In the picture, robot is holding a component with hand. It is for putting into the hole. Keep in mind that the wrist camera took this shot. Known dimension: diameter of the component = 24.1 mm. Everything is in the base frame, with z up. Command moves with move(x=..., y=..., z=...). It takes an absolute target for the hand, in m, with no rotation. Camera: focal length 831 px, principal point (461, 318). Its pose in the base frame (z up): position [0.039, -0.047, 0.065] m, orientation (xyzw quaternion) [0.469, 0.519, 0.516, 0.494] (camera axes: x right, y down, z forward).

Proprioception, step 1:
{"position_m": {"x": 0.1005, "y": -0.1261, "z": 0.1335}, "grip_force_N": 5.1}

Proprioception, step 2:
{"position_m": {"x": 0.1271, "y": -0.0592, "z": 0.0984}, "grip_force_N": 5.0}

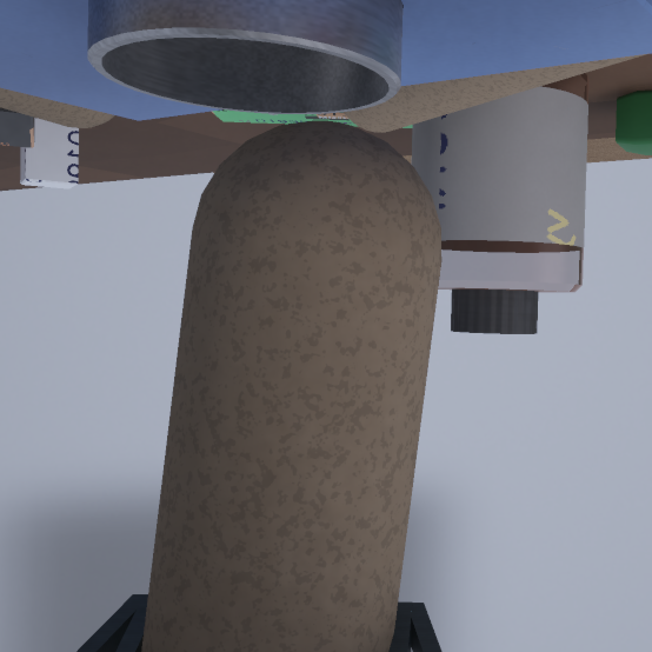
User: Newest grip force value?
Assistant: 5.0 N
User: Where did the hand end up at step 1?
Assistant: {"x": 0.1005, "y": -0.1261, "z": 0.1335}
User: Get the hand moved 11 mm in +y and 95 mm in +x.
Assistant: move(x=0.2221, y=-0.0482, z=0.0984)
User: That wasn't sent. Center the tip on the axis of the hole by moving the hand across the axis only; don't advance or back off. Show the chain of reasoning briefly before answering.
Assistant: Now at {"x": 0.1271, "y": -0.0592, "z": 0.0984}
Move by {"x": 0.0027, "y": -0.0087, "z": 0.0000}
x: 0.1271 + 0.0027 = 0.1298
y: -0.0592 - 0.0087 = -0.0679
z: 0.0984 + 0.0000 = 0.0984
=> move(x=0.1298, y=-0.0679, z=0.0984)
